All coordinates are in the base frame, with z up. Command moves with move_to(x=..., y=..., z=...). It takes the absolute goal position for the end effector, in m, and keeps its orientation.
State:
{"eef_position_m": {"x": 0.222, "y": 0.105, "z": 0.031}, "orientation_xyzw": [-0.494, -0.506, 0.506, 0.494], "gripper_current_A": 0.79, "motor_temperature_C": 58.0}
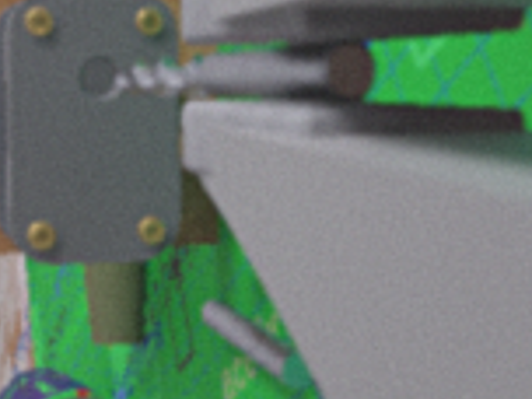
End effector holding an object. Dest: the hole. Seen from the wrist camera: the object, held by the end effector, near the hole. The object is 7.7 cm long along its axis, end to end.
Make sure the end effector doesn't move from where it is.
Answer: move_to(x=0.222, y=0.105, z=0.031)
